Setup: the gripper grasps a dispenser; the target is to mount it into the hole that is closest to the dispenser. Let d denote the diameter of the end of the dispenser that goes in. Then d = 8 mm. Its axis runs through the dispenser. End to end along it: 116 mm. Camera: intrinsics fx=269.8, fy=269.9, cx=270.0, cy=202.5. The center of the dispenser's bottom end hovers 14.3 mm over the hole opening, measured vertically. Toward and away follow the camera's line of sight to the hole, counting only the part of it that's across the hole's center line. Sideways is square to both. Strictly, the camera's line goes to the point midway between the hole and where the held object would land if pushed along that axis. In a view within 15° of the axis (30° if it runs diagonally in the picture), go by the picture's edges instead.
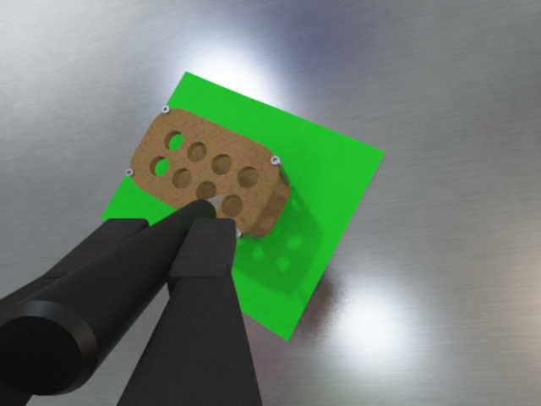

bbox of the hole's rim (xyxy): [221, 194, 242, 217]
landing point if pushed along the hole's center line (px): [232, 200]
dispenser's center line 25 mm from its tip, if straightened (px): [202, 183]
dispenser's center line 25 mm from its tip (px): [214, 203]
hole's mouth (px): [232, 205]
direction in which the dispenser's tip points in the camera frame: [-0.02, -0.16, 0.99]
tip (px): [223, 195]
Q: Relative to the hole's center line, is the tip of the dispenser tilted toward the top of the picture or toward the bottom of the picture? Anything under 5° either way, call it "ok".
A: up
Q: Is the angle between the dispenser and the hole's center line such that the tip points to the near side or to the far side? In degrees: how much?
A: 20° to the far side
